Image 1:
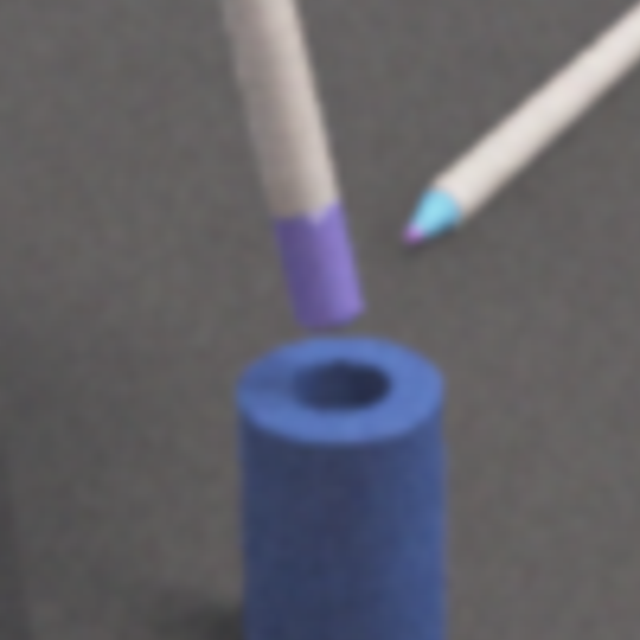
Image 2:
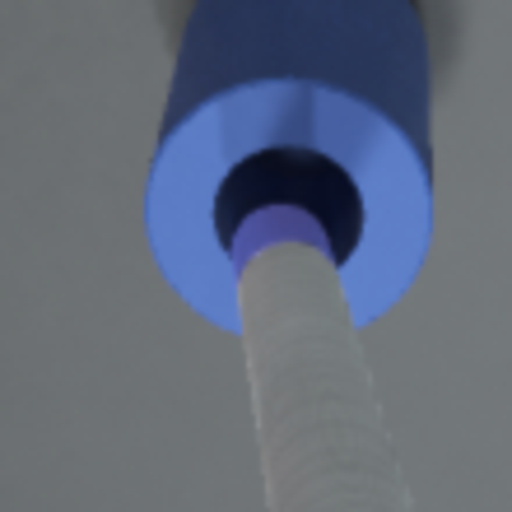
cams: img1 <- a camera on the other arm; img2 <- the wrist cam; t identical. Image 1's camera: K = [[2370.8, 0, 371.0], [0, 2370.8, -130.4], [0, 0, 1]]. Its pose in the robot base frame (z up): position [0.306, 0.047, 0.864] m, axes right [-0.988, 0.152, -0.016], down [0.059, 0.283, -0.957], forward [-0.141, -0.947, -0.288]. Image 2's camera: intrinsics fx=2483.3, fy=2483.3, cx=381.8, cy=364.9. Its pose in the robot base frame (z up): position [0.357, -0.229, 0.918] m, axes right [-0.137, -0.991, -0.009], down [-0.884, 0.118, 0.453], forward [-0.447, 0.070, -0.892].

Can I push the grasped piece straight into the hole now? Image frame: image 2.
No. Swing the grasped piece's rear end 4.5° left and 11.8° farther from the camera, pivoting on its leading end. Then slide it straight in.
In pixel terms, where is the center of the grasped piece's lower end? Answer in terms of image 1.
(330, 319)
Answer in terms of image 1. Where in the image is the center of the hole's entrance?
(339, 386)
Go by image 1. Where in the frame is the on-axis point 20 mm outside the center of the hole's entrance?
(335, 235)
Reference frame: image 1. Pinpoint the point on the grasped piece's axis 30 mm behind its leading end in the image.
(275, 83)
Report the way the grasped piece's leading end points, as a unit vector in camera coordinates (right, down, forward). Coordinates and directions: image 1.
[0.21, 0.96, 0.19]
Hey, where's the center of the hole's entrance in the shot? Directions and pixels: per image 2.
(288, 216)
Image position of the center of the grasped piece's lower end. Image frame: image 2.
(279, 249)
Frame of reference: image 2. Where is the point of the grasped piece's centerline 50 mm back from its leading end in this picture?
(321, 426)
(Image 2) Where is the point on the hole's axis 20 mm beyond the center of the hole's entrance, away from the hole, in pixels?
(277, 316)
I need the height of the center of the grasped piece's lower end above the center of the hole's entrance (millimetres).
9.1 mm
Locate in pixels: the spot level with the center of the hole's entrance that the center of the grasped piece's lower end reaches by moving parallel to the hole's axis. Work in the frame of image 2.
(284, 206)
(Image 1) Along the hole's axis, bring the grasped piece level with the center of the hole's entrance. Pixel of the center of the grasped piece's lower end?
(331, 387)
